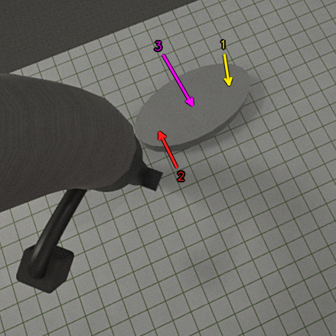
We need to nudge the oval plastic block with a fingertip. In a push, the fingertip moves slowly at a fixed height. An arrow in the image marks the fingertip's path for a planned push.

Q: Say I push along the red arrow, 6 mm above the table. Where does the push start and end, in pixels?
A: From [176, 167] to [159, 132]

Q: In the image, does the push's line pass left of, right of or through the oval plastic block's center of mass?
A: Left of it

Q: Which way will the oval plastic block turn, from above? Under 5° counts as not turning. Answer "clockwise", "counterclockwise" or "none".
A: clockwise
